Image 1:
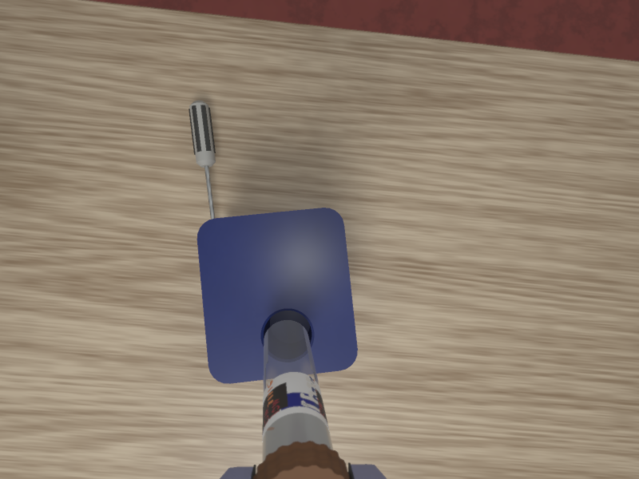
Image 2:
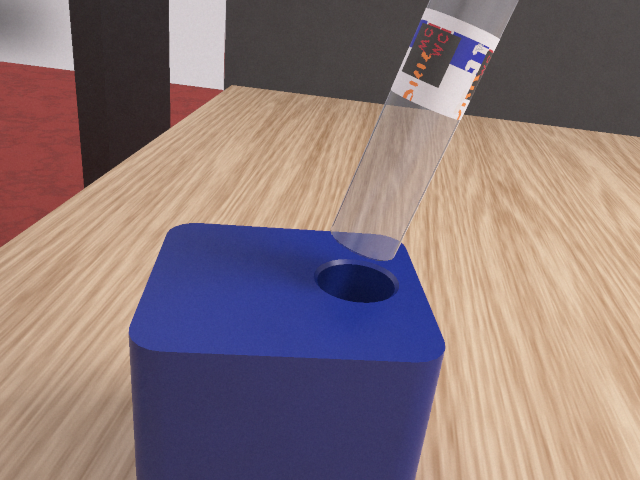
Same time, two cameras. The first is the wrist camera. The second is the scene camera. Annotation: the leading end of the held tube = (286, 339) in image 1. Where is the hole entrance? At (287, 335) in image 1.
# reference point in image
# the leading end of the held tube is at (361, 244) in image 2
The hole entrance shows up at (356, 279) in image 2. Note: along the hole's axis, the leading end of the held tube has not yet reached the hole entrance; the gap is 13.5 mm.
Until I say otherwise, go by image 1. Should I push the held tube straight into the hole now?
No. Swing the held tube's tail end 5° to the left and 16° toward the top of the picture, pivoting on its tip. Then push it straight in.
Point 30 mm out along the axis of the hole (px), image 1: (285, 346)
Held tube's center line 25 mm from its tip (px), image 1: (288, 365)
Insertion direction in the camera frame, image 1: [-0.04, 0.05, 1.00]
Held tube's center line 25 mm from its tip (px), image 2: (392, 177)
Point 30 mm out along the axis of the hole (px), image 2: (367, 199)
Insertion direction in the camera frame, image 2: [-0.10, 0.89, 0.44]
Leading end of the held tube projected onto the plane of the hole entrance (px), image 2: (356, 279)
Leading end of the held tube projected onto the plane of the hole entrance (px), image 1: (287, 335)
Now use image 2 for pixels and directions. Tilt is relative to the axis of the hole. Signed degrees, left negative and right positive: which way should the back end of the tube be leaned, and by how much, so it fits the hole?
-16°
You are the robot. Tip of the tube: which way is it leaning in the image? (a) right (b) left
b
